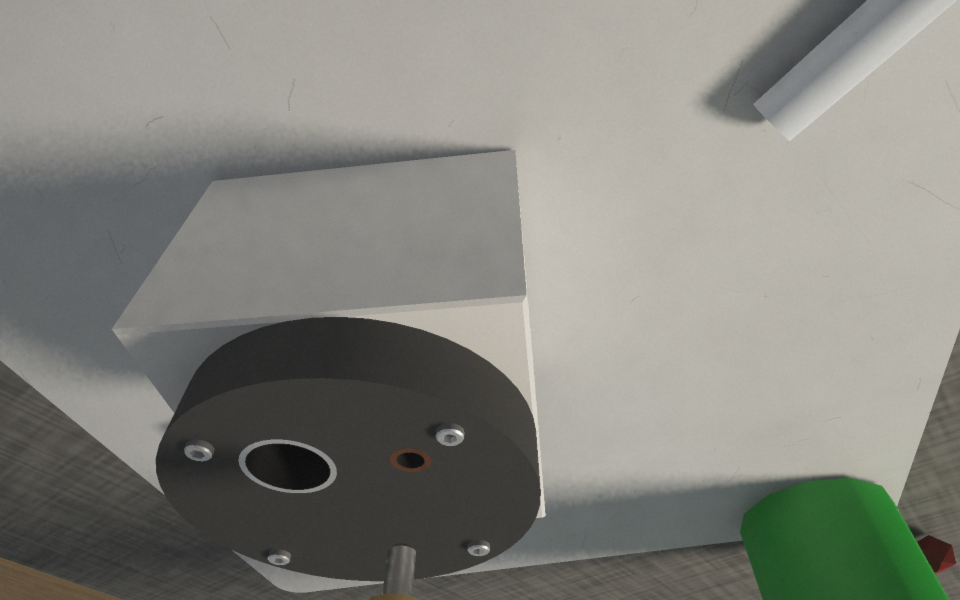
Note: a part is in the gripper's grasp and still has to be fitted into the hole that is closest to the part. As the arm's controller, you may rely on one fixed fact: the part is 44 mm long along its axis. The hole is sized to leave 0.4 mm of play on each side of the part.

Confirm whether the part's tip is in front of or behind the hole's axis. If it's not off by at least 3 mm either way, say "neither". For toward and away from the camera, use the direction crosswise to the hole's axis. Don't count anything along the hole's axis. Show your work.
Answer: Leading end at [402, 548], hole at [410, 460]
Gap along the axis ≈ 19.5 mm
Pushed straight in, it lands at [411, 461]
Its miss has a component of 1.3 px away from the viewer
Scale that way ≈ 2.54 px/mm
Offset = 1.3 / 2.54 = 0.5 mm
Answer: neither
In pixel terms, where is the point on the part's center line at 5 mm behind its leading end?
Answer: [399, 573]
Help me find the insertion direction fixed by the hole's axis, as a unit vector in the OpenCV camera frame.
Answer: [0.01, -0.66, 0.75]
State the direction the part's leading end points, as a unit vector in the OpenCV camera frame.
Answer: [0.01, -0.66, 0.75]
